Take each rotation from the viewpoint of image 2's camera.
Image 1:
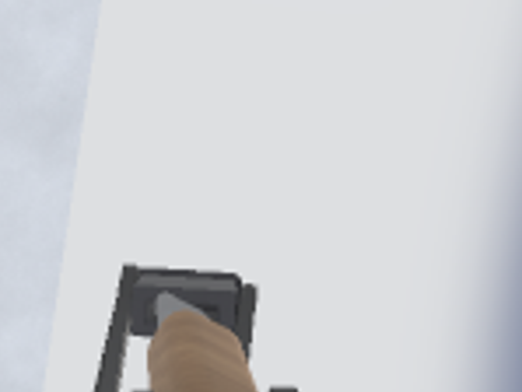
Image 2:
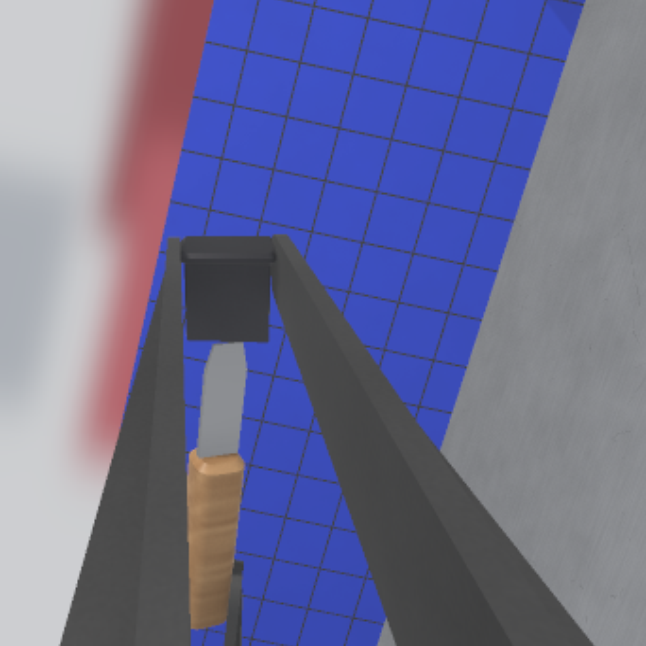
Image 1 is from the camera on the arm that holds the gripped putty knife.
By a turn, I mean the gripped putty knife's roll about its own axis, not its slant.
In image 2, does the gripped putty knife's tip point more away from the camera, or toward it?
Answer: Toward
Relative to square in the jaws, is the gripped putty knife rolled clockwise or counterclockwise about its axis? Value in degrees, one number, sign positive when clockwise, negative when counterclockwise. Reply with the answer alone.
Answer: -29.8
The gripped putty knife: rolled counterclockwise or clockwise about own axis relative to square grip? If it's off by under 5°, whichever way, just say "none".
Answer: Counterclockwise
